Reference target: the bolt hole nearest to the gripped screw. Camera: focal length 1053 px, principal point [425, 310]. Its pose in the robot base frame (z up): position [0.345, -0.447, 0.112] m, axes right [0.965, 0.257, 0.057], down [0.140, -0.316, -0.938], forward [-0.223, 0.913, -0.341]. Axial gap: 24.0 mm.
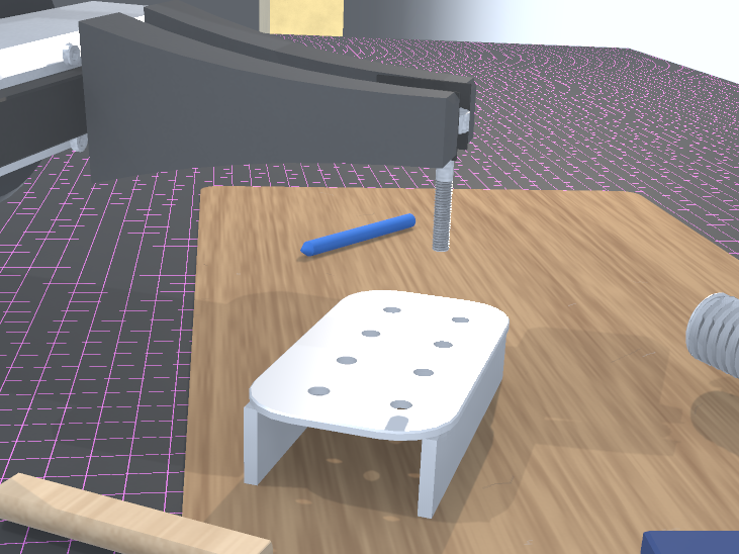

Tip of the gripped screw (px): [440, 249]
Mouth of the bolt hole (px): [443, 344]
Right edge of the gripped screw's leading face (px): [449, 249]
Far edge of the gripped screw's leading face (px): [440, 246]
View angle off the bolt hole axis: 68.3°
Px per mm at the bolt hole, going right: 4.2
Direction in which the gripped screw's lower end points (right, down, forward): [-0.05, 0.92, 0.39]
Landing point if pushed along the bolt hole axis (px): [434, 346]
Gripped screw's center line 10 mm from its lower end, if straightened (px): [443, 206]
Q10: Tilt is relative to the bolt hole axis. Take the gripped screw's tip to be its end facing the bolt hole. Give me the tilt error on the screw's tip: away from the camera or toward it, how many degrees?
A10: Away from the camera, 3.2°
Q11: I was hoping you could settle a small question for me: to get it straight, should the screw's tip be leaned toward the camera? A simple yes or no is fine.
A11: Yes
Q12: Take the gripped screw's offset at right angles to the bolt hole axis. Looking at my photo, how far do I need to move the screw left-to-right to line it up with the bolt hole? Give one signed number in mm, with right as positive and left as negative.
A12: +2.1 mm
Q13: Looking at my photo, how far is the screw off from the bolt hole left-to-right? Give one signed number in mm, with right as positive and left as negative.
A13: -2.1 mm
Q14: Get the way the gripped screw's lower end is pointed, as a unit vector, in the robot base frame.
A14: [0.00, 0.06, -1.00]
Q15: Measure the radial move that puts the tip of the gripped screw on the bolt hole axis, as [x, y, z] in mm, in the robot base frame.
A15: [1.7, 2.1, 0.0]
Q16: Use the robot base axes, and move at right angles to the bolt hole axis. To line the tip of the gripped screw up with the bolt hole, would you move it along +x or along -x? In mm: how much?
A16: 1.7 mm +x
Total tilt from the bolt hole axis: 3.3°
